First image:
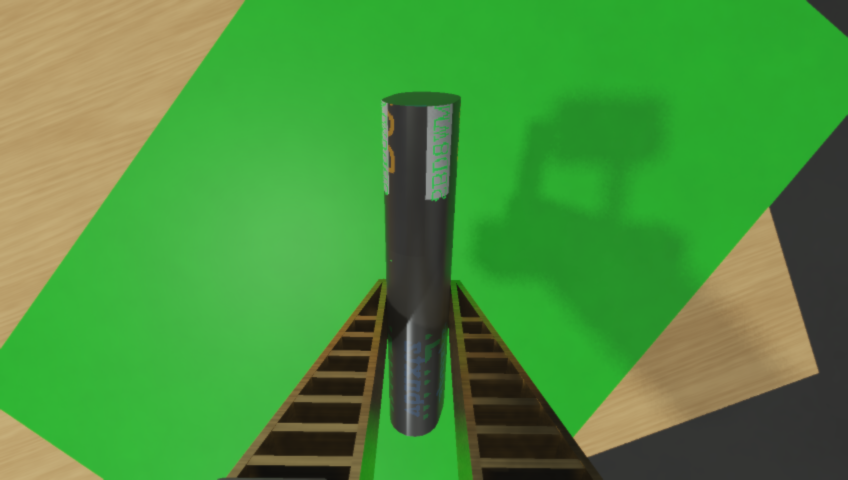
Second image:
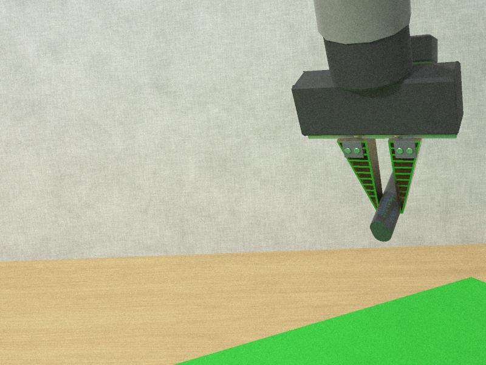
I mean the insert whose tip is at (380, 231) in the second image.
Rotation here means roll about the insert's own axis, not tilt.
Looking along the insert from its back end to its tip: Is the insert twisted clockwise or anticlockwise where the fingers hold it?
Clockwise
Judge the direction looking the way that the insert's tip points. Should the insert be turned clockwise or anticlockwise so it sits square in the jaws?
Anticlockwise
